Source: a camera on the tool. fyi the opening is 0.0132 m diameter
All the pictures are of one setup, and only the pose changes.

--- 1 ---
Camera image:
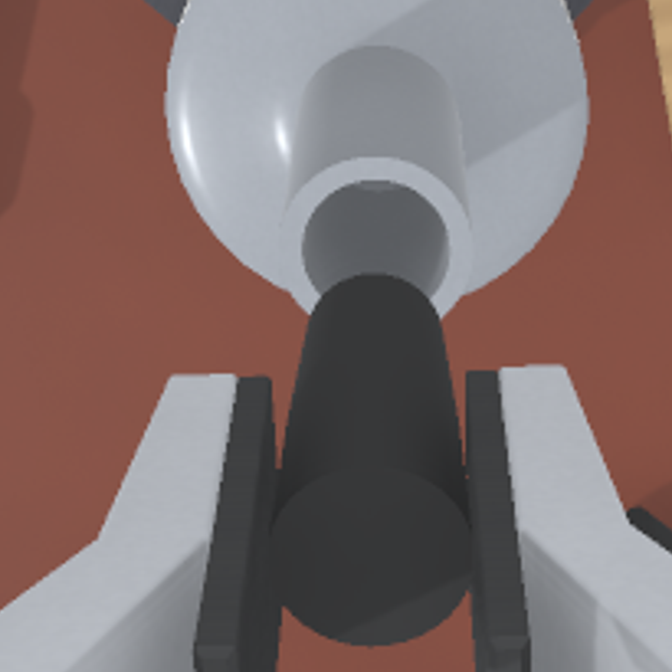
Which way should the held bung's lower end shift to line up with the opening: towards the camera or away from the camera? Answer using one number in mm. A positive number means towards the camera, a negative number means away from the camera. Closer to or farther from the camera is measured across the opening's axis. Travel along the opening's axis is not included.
0.0

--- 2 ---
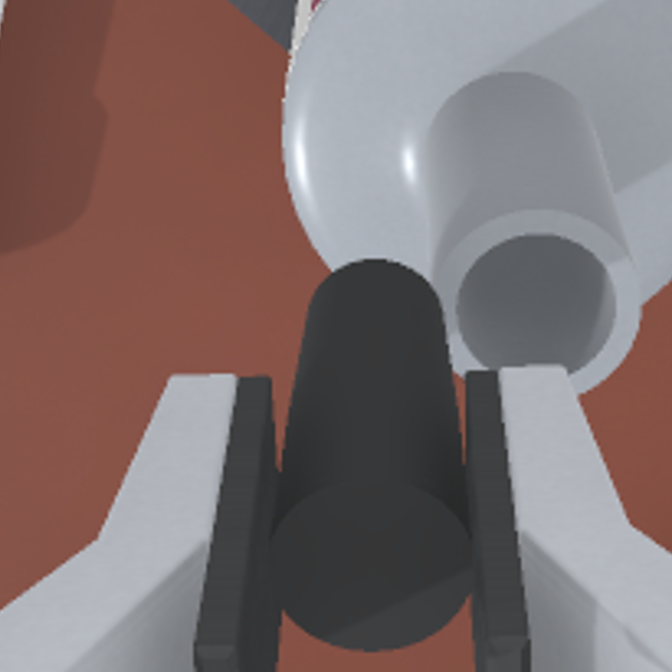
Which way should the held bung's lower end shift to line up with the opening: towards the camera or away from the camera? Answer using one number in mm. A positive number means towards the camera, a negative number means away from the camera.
-1.6

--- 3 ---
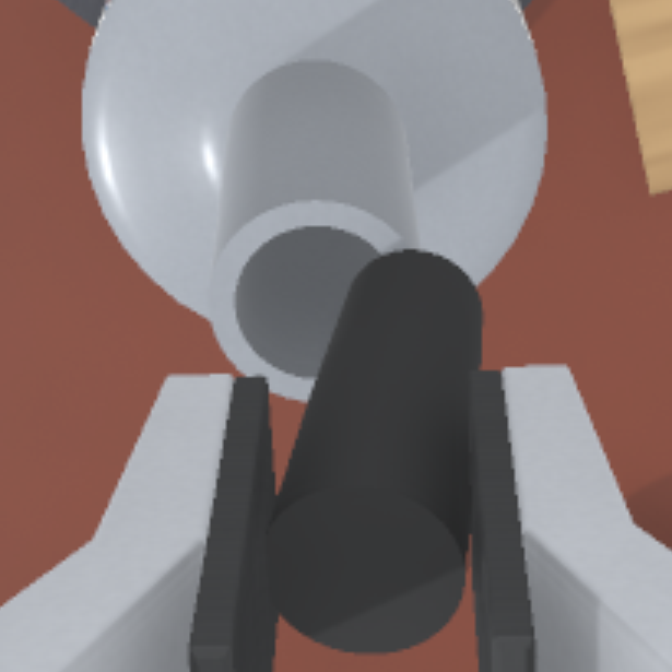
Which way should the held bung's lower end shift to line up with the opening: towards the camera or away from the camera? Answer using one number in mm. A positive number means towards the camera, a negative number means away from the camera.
+0.7

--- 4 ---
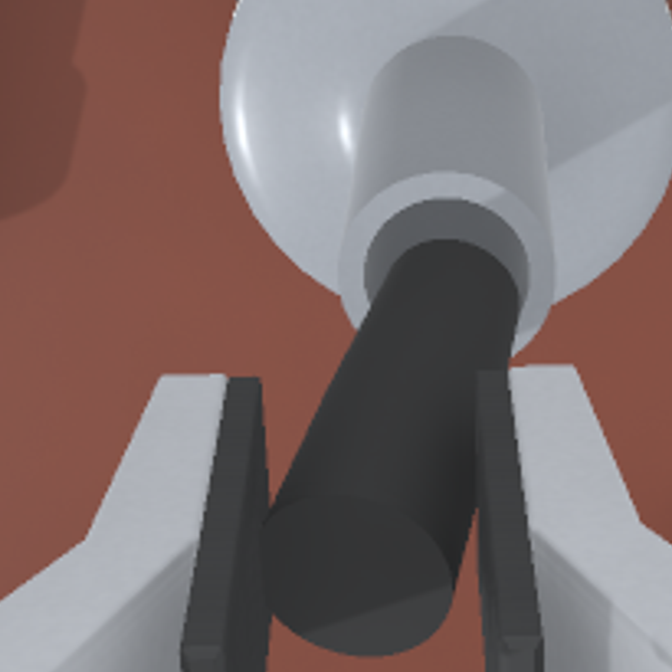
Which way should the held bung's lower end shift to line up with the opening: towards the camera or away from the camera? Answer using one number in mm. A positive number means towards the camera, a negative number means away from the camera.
+1.4

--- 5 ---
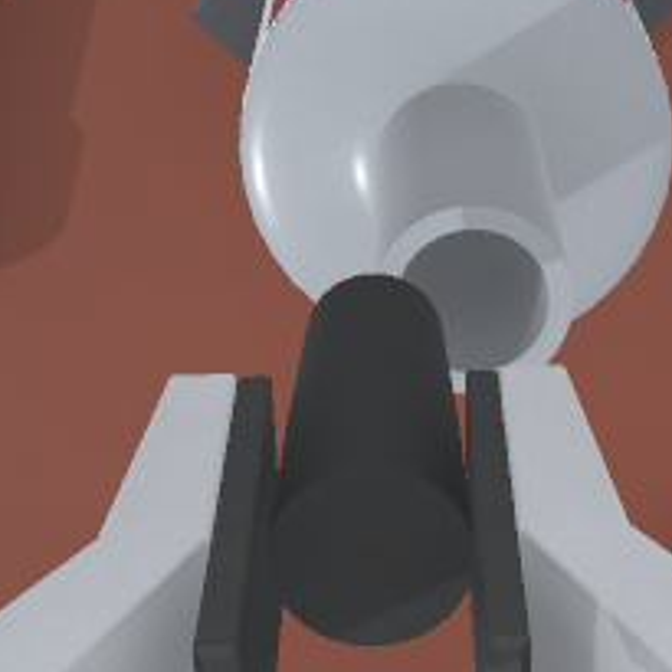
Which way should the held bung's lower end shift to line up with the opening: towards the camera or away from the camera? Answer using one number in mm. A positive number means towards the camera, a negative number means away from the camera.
-2.0

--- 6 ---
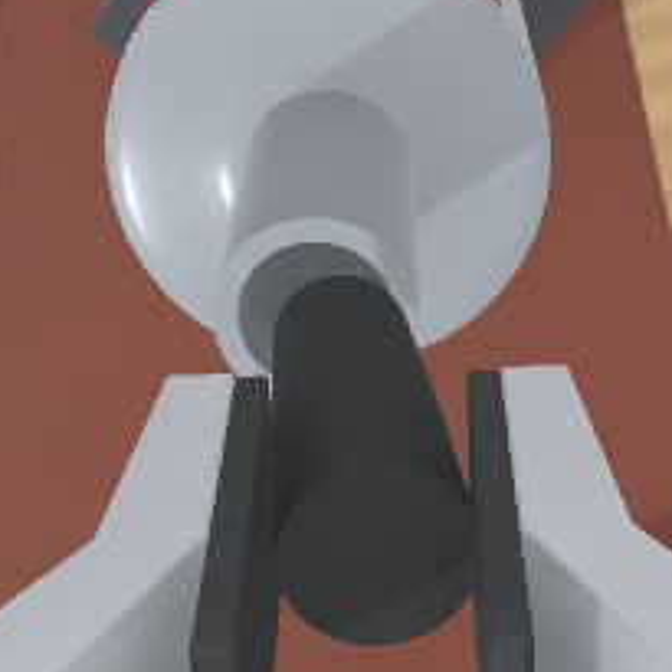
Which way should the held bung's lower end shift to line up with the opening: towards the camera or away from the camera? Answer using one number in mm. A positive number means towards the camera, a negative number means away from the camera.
-1.2

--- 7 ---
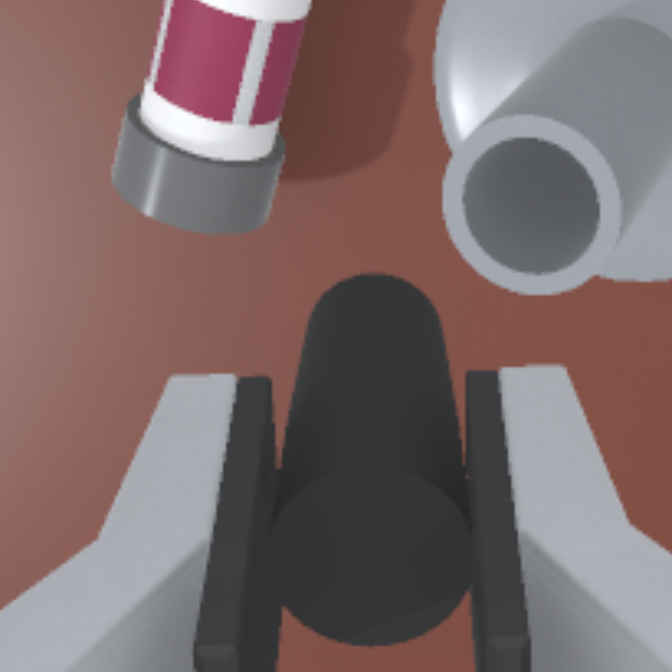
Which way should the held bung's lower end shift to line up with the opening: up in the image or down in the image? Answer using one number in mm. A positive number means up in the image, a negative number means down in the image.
+0.9

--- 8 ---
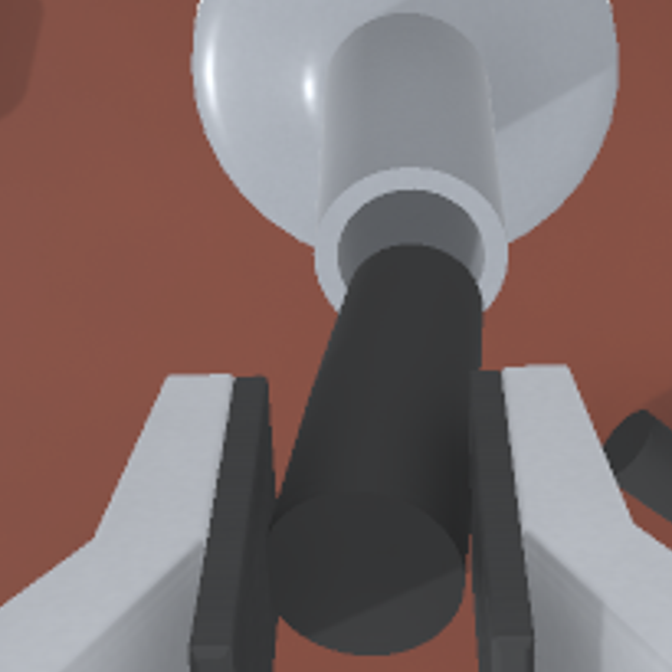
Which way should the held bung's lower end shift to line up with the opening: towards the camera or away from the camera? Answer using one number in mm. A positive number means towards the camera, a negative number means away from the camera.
-5.8
